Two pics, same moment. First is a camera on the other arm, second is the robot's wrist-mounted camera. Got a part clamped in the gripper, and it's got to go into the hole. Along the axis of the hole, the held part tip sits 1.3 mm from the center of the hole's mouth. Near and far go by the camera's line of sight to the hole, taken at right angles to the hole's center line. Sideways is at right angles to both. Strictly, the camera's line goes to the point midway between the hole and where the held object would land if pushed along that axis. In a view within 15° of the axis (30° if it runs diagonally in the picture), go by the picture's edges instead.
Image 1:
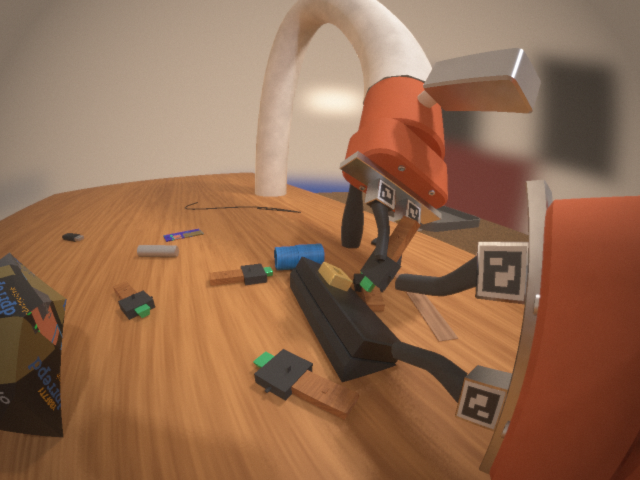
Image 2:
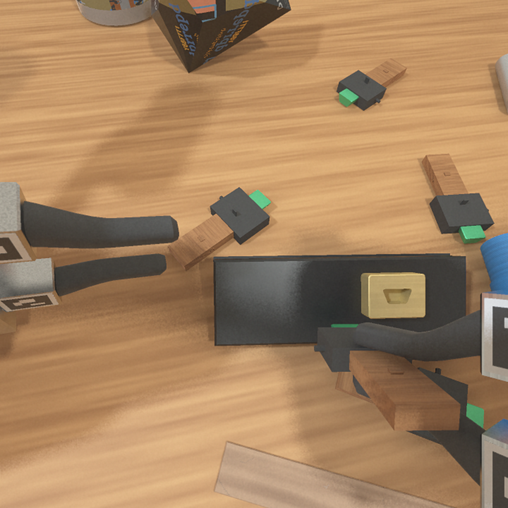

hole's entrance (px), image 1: [338, 271]
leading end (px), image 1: [365, 289]
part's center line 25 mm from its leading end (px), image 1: [387, 258]
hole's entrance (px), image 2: [397, 296]
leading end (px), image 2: [344, 331]
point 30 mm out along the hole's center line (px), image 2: [446, 312]
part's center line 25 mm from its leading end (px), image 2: [370, 358]
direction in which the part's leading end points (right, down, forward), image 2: [-0.04, -0.09, 1.00]
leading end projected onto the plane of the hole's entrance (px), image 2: [343, 330]
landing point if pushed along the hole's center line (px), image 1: [364, 290]

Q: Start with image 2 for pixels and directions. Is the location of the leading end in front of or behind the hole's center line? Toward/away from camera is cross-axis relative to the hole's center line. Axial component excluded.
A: in front

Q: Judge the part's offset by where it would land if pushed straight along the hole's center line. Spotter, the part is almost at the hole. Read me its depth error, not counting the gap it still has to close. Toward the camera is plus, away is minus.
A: +12 mm

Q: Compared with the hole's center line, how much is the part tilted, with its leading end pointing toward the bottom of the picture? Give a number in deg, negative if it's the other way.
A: -4

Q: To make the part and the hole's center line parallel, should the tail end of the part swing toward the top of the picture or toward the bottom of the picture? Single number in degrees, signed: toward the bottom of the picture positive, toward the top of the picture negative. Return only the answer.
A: -4

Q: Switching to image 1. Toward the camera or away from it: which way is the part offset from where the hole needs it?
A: Toward

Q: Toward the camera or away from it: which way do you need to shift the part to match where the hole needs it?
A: Away

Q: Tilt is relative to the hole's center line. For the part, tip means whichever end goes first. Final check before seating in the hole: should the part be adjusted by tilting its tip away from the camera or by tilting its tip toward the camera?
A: It should be adjusted by tilting its tip 2° away from the camera.

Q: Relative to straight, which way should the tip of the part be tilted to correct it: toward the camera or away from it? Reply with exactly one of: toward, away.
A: away
